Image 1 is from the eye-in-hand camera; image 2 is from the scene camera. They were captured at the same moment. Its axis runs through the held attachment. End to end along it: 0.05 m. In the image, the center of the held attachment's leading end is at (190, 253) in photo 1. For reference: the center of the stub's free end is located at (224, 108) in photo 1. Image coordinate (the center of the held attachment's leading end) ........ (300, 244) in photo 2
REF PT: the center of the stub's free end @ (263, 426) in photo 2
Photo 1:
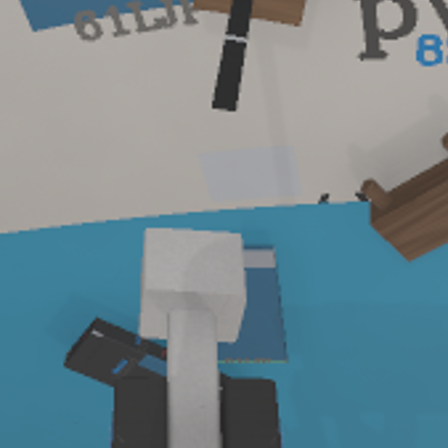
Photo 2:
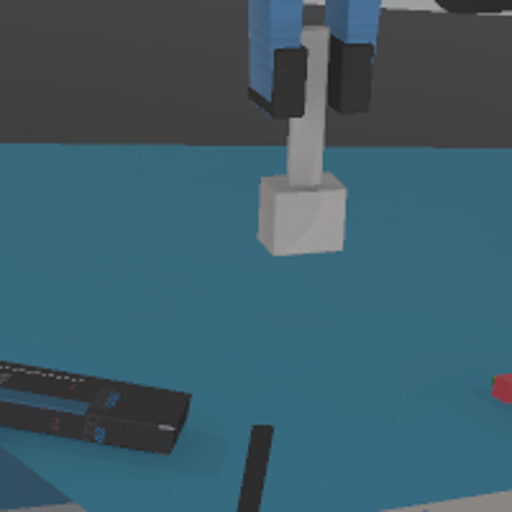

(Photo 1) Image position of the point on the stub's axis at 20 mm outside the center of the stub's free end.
(213, 168)

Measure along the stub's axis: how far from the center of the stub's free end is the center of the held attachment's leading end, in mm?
41.8 mm

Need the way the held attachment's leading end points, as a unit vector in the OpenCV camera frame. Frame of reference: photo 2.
[-0.09, 0.97, 0.22]

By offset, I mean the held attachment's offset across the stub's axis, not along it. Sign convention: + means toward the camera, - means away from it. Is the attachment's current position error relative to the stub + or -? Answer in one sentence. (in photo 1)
The error is -.

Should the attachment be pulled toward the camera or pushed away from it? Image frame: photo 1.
pulled

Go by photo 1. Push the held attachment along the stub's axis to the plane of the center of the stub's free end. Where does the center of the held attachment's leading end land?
(215, 113)

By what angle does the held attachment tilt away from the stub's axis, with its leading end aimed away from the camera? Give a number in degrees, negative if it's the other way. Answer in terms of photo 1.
+2

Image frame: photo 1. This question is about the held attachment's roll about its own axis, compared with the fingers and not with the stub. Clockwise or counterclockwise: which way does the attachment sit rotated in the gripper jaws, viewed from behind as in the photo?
Clockwise

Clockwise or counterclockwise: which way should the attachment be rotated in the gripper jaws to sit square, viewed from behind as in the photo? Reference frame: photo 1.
Counterclockwise

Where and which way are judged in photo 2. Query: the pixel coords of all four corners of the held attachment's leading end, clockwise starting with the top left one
(256, 238), (326, 233), (344, 251), (272, 256)

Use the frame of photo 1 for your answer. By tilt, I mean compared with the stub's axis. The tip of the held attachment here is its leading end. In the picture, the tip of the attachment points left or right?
left

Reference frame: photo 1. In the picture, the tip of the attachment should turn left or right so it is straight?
right

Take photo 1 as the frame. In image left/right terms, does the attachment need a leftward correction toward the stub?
No

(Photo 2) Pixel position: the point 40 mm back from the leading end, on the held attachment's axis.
(309, 71)

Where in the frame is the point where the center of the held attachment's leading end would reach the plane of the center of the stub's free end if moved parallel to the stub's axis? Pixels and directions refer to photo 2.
(267, 423)

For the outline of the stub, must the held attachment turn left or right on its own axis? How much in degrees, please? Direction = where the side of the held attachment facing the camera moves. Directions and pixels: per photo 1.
0°

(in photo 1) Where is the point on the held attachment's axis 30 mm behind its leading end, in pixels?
(193, 396)
